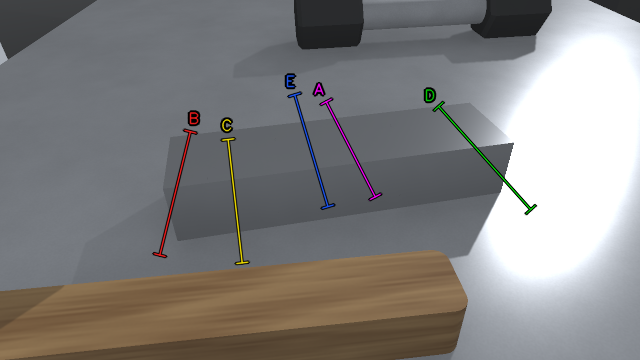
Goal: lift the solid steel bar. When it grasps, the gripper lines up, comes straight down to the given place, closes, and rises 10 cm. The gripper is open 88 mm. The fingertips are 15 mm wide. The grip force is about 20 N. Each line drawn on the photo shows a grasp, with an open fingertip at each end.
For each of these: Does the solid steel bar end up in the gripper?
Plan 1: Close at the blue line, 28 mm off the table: No
